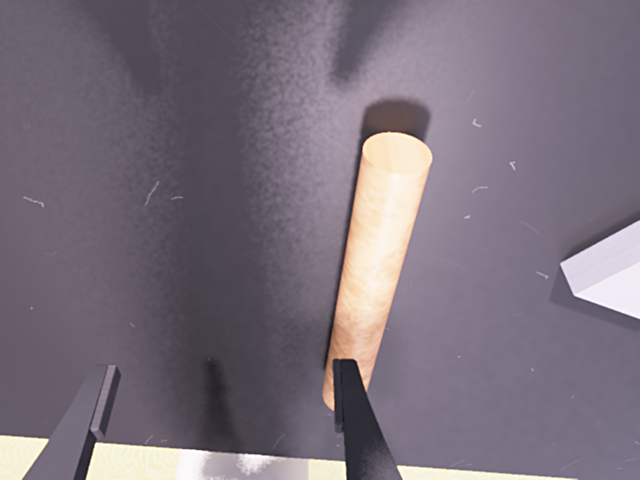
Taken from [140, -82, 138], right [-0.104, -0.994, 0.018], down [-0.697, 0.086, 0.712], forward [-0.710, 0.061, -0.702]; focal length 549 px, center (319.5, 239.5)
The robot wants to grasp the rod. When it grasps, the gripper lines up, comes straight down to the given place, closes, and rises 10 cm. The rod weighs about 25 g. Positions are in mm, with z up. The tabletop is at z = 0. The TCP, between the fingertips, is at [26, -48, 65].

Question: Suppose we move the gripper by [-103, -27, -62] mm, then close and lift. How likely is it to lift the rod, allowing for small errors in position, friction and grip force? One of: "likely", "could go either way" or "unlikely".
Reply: likely

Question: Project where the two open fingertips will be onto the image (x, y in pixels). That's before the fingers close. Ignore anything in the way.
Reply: [293, 365] and [407, 362]
